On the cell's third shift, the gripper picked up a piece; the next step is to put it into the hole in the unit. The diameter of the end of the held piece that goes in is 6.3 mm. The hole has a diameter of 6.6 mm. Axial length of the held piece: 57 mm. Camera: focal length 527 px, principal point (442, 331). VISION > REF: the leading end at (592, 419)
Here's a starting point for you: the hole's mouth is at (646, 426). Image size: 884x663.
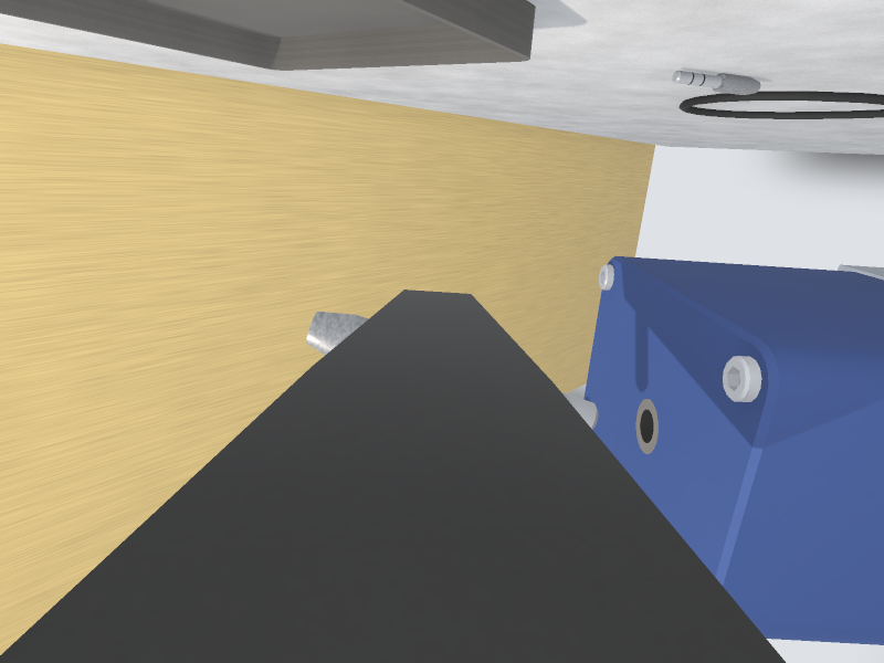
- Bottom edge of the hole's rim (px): (646, 443)
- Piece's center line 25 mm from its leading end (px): (473, 380)
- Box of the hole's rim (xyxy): [640, 409, 653, 443]
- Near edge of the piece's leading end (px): (597, 420)
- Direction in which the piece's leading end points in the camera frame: [0.94, 0.32, 0.10]
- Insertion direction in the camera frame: [1.00, 0.06, 0.01]

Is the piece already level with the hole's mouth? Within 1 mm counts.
No
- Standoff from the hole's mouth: 10.3 mm
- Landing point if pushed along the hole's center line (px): (644, 422)
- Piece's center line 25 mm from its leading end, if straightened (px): (466, 411)
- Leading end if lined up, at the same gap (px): (594, 422)

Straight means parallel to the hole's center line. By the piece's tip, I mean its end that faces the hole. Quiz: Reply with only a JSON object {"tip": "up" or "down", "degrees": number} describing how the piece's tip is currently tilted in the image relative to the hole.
{"tip": "down", "degrees": 13.9}

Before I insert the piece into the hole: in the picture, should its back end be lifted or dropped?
Dropped

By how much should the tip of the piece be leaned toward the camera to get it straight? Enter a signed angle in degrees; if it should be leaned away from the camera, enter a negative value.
7.5°

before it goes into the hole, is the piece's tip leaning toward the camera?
no

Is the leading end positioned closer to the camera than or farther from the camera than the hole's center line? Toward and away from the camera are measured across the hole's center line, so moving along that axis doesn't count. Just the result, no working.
Farther

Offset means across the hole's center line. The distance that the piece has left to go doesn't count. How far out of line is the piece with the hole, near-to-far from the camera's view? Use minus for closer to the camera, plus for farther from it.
+1.1 mm
